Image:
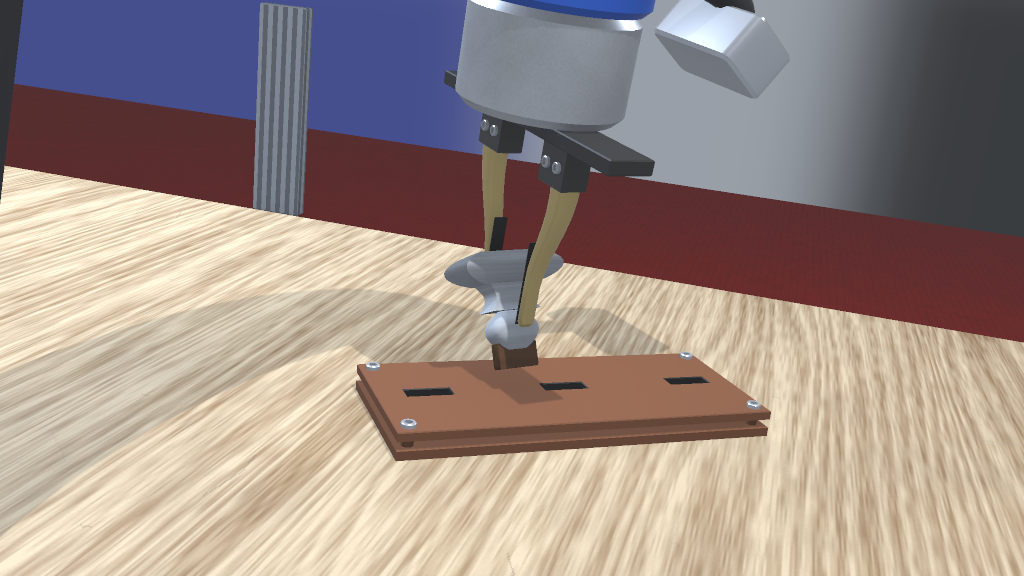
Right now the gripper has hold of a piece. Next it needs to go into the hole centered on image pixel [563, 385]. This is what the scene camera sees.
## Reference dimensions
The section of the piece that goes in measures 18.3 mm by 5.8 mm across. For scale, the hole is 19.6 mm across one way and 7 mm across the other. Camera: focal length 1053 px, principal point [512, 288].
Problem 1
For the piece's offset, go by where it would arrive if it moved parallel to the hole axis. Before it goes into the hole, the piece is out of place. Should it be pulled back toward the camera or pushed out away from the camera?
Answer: Pushed out
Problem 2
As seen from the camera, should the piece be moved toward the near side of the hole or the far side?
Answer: far
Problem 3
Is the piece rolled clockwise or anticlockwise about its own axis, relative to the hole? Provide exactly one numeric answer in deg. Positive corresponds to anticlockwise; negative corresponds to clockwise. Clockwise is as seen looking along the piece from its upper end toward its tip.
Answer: 8.9
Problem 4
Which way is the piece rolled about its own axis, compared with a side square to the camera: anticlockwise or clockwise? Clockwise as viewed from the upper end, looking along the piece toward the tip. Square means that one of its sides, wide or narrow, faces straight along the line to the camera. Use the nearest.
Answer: Anticlockwise
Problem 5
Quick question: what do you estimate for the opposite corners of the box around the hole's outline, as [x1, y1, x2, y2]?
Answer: [539, 381, 587, 390]
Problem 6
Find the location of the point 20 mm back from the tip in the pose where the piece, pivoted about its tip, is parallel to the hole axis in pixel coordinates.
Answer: [521, 322]
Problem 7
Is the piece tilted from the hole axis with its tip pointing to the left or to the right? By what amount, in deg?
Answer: Right, 14.2°
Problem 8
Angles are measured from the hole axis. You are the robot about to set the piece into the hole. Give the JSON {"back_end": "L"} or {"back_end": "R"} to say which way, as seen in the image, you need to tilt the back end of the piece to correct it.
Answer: {"back_end": "R"}
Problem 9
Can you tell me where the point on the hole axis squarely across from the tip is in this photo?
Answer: [566, 365]
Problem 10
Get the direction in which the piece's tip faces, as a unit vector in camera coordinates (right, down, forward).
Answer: [0.12, 0.99, -0.09]
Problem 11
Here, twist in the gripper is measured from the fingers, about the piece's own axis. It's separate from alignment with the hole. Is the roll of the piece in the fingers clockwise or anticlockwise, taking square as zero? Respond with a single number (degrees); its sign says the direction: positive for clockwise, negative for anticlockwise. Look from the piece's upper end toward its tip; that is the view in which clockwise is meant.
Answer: 0.2
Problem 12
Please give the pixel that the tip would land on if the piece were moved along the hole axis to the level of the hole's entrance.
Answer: [514, 388]
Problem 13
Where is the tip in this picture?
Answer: [516, 367]
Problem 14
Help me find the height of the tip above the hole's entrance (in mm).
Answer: 10 mm
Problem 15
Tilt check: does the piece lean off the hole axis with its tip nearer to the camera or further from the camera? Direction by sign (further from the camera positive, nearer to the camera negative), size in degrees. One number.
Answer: -21.2
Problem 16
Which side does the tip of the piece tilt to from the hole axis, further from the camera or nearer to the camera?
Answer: Nearer
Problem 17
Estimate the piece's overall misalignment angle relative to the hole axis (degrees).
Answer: 25.4°
